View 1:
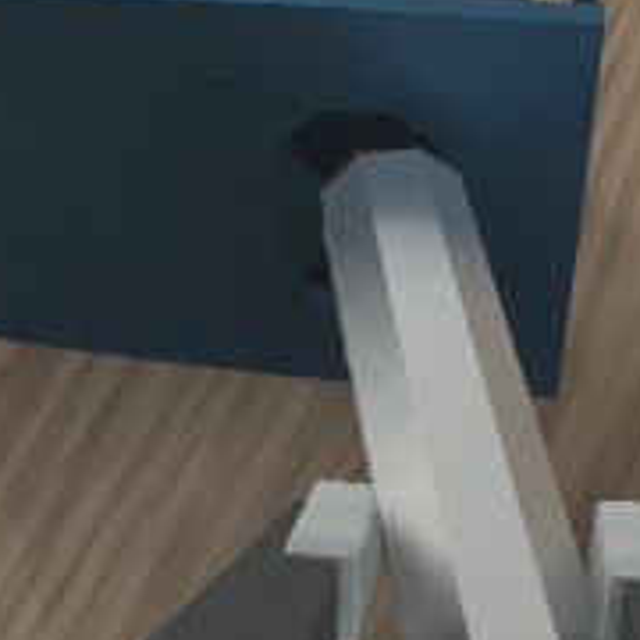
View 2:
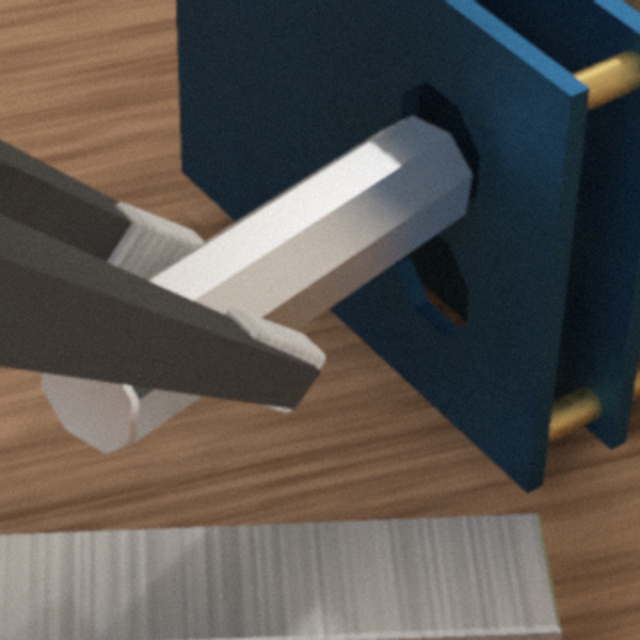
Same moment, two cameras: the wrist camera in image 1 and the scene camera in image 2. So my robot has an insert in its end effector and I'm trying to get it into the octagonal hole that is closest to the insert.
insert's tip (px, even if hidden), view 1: (390, 200)
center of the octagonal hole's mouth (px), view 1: (362, 164)
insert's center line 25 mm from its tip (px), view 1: (433, 378)
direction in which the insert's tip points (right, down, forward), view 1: [-0.19, -0.58, 0.79]
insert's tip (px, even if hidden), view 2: (426, 170)
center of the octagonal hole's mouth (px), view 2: (439, 145)
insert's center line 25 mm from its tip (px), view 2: (313, 244)
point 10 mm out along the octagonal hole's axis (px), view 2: (380, 171)
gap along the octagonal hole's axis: 5.2 mm
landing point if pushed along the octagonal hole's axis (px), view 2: (456, 157)
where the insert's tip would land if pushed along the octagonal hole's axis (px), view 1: (396, 165)
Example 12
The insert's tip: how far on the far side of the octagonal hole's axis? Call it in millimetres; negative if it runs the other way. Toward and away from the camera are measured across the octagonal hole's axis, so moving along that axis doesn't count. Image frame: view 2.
-3.0
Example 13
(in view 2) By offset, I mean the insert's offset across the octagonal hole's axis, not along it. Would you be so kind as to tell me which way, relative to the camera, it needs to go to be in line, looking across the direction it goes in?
Away from the camera
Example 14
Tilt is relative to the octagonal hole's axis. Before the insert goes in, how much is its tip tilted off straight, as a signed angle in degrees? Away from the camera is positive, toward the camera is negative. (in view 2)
+17°
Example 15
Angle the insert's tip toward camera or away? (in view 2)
toward
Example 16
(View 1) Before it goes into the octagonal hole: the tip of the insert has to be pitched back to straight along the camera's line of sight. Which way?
Toward the lens
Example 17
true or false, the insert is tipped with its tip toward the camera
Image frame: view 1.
false
